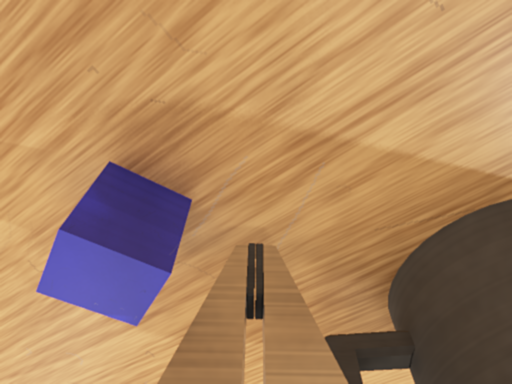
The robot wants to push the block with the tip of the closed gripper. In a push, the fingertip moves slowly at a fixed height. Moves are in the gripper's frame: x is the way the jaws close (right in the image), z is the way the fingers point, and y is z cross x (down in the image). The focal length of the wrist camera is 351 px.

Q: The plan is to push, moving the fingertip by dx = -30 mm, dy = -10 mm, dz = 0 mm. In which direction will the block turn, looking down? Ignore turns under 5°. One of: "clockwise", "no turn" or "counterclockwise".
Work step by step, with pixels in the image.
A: The push goes from (255, 254) to (151, 228).
In the image, it goes mostly left.
The center of mass is at (122, 240). Projected to the push's height, it's at (125, 234).
The push's line passes above the center of mass.
Pushing left, above the center of mass, turns it counterclockwise.
Answer: counterclockwise
